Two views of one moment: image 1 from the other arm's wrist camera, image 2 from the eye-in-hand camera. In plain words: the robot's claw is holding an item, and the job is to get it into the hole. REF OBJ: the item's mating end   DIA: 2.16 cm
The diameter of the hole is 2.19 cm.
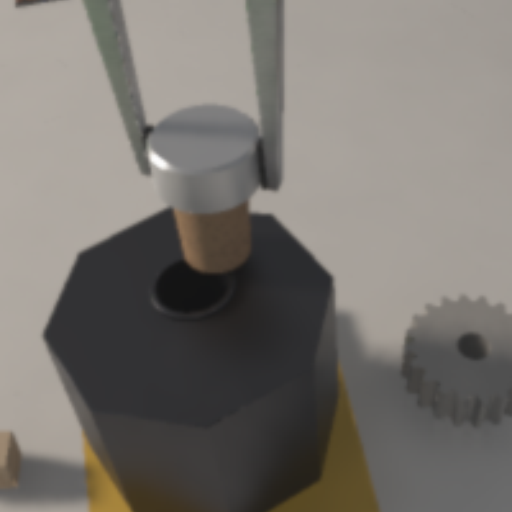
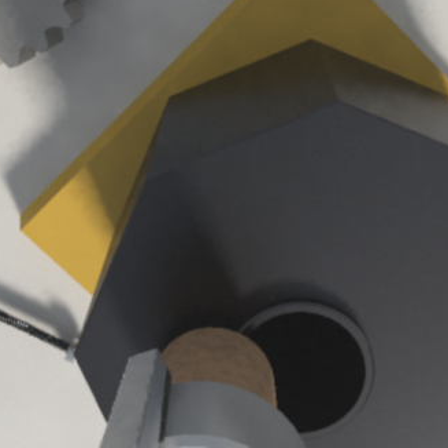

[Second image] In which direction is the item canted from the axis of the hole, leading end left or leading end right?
Right

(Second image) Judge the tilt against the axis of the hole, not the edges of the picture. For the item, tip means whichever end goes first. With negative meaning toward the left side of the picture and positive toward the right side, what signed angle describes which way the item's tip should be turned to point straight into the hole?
-2°
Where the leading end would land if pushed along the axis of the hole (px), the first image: (218, 252)
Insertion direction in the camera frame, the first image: [0.08, 0.52, 0.85]
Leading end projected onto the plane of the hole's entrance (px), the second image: (213, 379)
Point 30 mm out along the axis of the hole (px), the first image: (175, 209)
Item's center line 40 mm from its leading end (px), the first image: (203, 142)
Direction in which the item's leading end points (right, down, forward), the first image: [0.05, 0.54, 0.84]
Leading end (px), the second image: (213, 384)
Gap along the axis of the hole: 1.6 mm
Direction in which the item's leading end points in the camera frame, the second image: [0.03, -0.22, 0.97]
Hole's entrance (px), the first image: (192, 284)
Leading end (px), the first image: (217, 248)

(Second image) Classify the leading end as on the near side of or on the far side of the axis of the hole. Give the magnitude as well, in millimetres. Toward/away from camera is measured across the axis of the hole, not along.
Far side, 0.5 mm

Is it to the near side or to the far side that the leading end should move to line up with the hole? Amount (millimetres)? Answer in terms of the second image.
Near side, 0.5 mm

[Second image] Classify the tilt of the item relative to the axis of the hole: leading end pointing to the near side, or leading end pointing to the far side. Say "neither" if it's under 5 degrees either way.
neither

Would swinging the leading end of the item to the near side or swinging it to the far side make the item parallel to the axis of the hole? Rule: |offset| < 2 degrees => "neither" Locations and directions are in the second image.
neither
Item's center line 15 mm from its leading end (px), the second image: (207, 432)
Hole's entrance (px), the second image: (299, 373)
